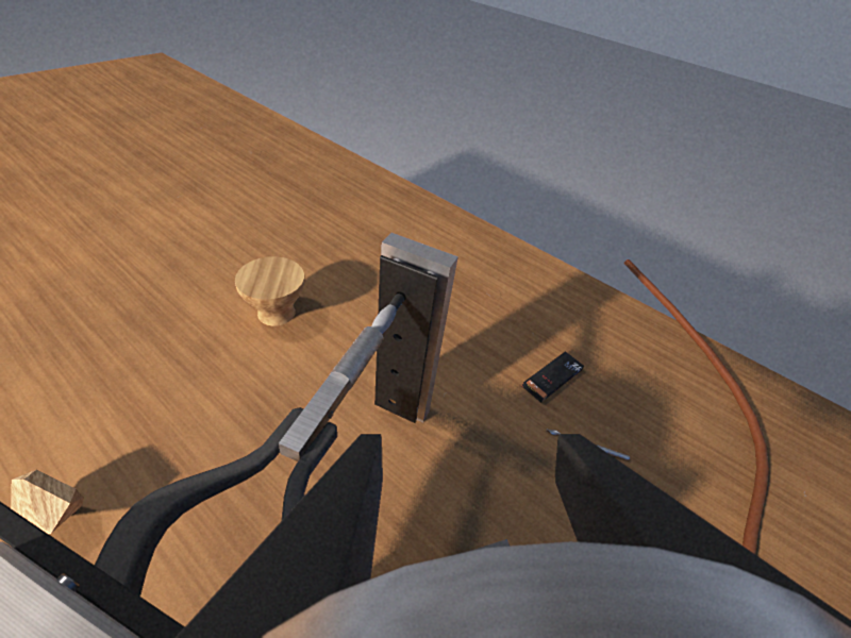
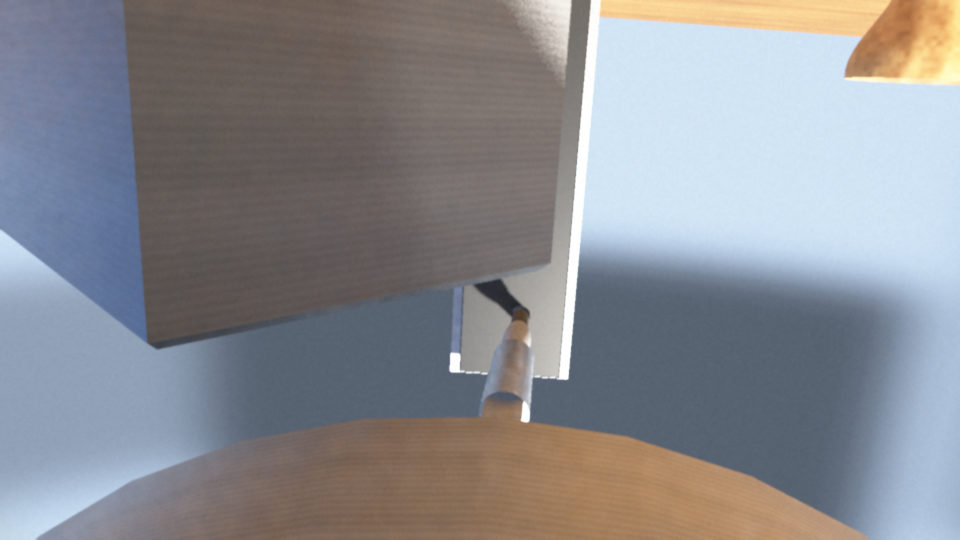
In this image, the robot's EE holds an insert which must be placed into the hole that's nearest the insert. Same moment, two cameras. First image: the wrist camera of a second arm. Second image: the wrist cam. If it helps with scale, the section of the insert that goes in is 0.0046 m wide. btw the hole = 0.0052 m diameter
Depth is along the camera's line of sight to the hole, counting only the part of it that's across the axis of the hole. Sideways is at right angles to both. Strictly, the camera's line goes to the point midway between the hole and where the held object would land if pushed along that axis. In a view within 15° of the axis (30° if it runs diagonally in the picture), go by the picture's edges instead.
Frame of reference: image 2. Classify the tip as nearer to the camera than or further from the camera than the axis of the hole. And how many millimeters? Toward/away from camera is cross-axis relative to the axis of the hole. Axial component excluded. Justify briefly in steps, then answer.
Image 2: tip at (520, 317), hole at (520, 315)
Image 1: tip at (399, 297), hole at (401, 296)
Let g be the gap along the axis, d the offset away from image 2's camera, and s the offset to the right in image 2
s ≈ 0.0 mm
In image 2 it looks 0.5 mm out along the axis: 0.31 g + 0.95 d = 0.5
In image 1 it looks 1.0 mm out along the axis: 0.74 g - 0.59 d + 0.33 s = 1.0
Solving: g = 1.4 mm, d = 0.1 mm
Answer: Further, 0.1 mm

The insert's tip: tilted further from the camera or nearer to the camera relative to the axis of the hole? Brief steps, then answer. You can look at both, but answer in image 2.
Tip at (520, 317)
50 mm back along its center line: (505, 402)
If it were straight, that would be at (522, 394)
The difference has a component of 7.9 px further from the camera
At about 4.62 px/mm, that's 7.9 / 4.62 = 1.7 mm
Its tail end leans asin(1.7 / 50) = 2° that way, so its tip points nearer to the camera
Answer: Nearer

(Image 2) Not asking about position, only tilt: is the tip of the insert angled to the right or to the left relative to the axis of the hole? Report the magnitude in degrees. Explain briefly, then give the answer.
Tip at (520, 317)
50 mm back along its center line: (505, 402)
If it were straight, that would be at (522, 394)
The difference has a component of 16.7 px to the left
At about 5.0 px/mm, that's 16.7 / 5.0 = 3.3 mm
Its tail end leans asin(3.3 / 50) = 4° that way, so its tip points to the right
Answer: Right, 4°
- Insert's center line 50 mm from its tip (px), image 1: (346, 372)
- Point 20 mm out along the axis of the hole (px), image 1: (379, 322)
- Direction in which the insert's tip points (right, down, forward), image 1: [0.36, -0.60, 0.71]
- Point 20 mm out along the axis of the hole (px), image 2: (521, 340)
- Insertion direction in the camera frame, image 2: [0.05, -0.25, 0.97]
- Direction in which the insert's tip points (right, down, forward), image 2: [0.11, -0.28, 0.95]
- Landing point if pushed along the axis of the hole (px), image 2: (520, 315)
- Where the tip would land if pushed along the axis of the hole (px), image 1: (401, 296)
